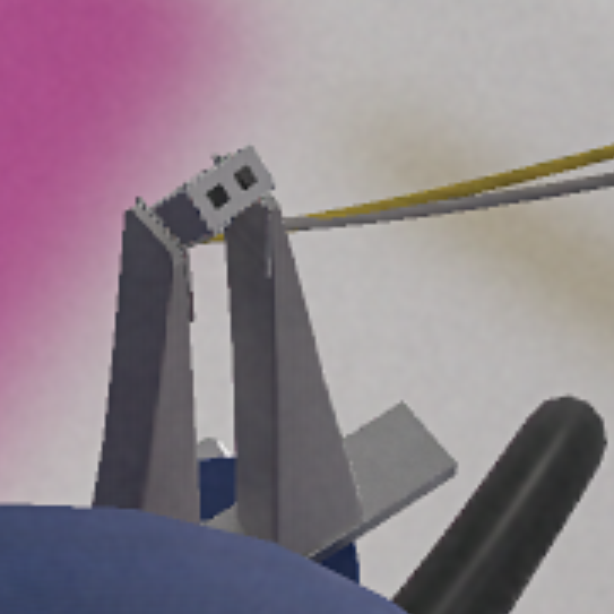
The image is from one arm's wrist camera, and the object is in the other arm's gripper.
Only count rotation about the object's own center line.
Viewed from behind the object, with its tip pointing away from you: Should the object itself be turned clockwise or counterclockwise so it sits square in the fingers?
Counterclockwise
